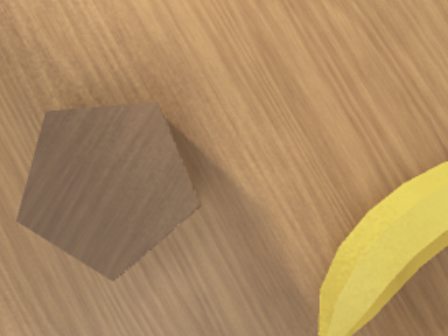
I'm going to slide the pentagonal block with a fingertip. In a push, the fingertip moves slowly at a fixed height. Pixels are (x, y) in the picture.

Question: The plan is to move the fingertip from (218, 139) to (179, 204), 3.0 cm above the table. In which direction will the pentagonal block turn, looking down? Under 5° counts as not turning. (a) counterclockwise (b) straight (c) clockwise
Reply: c
